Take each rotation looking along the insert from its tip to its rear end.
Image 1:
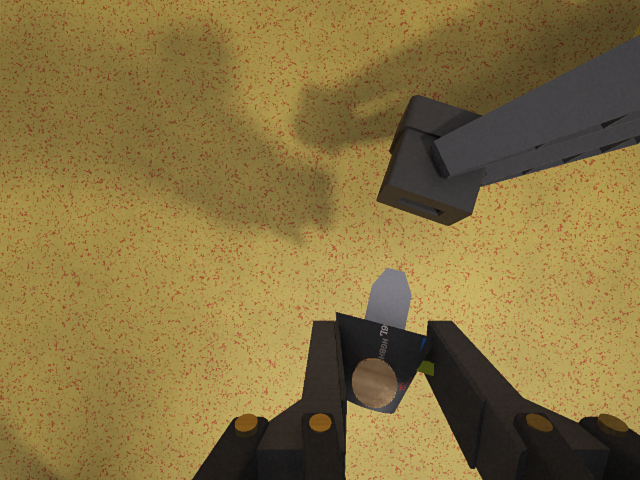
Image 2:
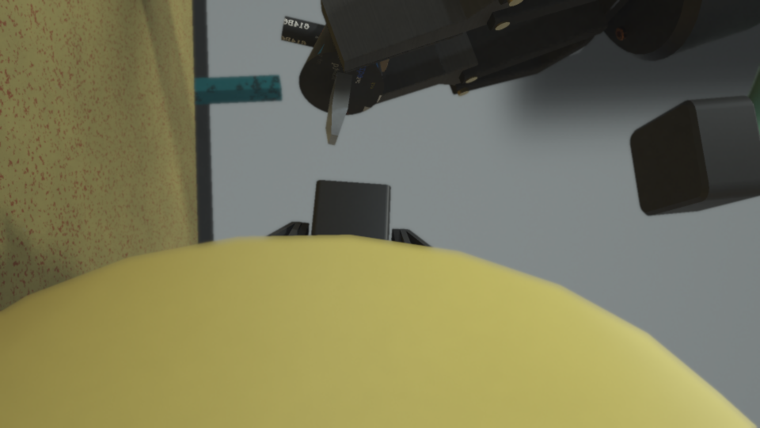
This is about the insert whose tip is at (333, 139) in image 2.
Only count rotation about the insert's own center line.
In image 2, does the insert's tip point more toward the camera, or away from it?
Toward

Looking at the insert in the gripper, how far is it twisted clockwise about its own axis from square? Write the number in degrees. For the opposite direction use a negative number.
8

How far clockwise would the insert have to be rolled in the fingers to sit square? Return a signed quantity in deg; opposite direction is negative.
-8
